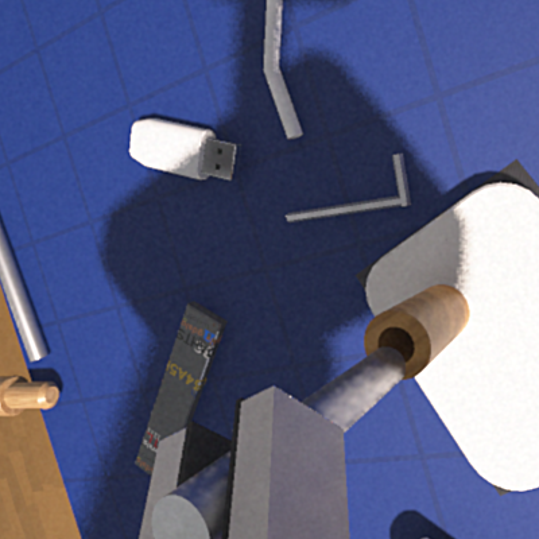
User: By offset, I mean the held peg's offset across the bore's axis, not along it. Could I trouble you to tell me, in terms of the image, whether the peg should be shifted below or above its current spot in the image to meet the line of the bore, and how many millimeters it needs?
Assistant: Above, 4.5 mm
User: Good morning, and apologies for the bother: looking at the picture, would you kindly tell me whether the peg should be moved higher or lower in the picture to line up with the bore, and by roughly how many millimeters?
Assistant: Higher, by 4.5 mm
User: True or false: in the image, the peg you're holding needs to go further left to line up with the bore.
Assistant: False
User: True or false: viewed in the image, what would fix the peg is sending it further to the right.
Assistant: True
